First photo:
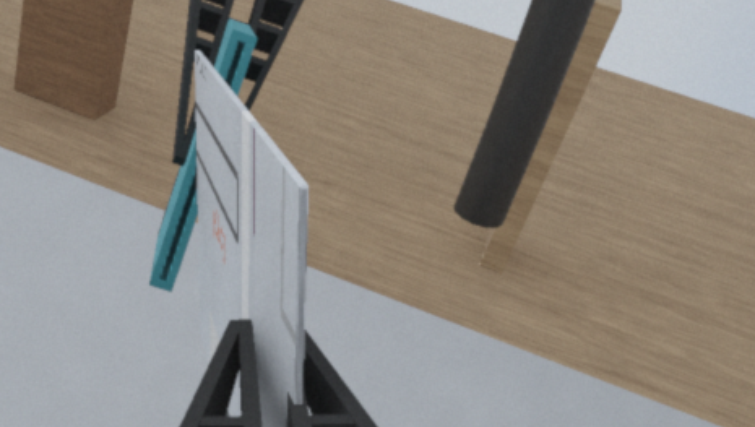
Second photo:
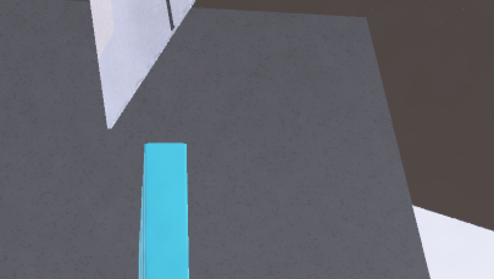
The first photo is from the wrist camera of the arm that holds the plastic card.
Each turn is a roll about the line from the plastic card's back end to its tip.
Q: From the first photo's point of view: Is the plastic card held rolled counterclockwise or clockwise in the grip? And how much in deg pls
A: 0 degrees

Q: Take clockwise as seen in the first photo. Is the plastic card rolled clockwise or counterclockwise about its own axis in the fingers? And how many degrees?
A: 0 degrees
